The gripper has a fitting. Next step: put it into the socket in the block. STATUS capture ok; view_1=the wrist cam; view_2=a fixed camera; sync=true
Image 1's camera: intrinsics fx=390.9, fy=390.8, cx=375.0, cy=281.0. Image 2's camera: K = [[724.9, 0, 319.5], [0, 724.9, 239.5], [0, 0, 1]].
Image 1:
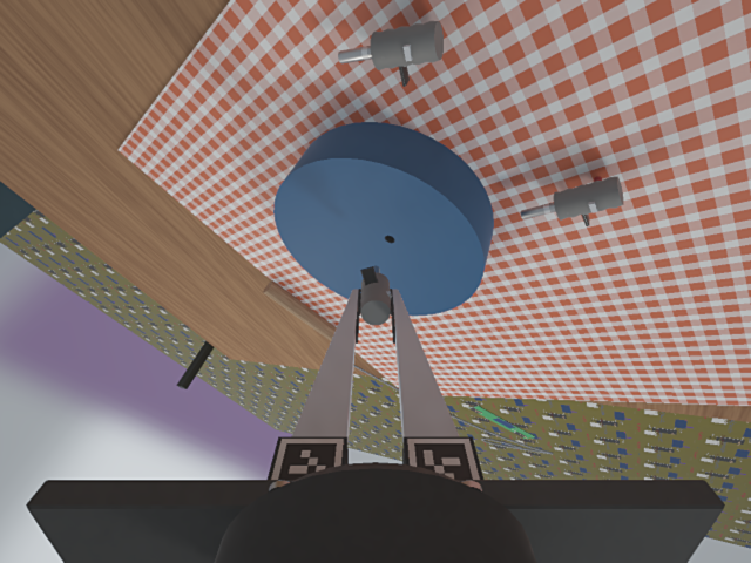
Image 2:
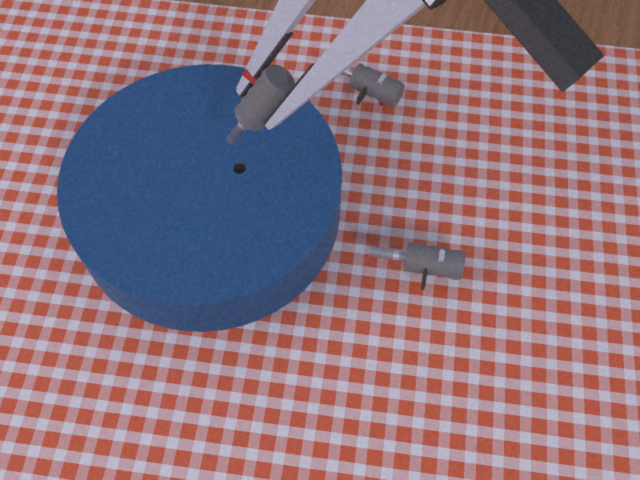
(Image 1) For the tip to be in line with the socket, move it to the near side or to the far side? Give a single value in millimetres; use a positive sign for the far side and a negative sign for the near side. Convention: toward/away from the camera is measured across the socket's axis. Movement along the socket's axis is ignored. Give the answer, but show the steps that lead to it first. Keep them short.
Image 1: tip at (375, 269), socket at (389, 239)
Image 2: tip at (231, 140), socket at (239, 168)
Let g be the gap along the axis, d the offset away from image 1's camera, and s the offset to the right in image 1
s ≈ -0.4 mm
In image 1 it looks 15.9 mm out along the axis: 0.77 g + 0.64 d = 15.9
In image 2 it looks -1.2 mm across the axis (right is positive): -0.95 d + 0.3 s = -1.2
Solving: g = 19.7 mm, d = 1.1 mm
So: -1.1

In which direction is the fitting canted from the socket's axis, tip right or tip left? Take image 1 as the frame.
left

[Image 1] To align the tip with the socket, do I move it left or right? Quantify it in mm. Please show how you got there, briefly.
Tip at (375, 269), socket at (389, 239)
Gap along the axis ≈ 19.8 mm
Pushed straight in, it lands at (388, 240)
Its miss has a component of 0.8 px left
Scale that way ≈ 1.98 px/mm
Offset = 0.8 / 1.98 = 0.4 mm
So: right, 0.4 mm

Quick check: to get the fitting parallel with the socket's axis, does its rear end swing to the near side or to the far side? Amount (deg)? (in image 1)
far side, 31 deg

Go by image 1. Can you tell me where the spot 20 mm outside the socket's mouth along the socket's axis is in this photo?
(376, 269)

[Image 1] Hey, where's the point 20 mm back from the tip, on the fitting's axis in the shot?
(375, 289)

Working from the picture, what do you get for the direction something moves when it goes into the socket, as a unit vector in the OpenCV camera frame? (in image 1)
[0.33, -0.77, 0.55]

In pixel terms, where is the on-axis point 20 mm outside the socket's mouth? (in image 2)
(234, 139)

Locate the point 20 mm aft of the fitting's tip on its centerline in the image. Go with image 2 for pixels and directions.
(255, 109)

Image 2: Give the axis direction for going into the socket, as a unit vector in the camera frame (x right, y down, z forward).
[0.00, 0.46, 0.89]

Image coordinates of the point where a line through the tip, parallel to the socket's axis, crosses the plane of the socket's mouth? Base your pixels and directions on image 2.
(236, 168)
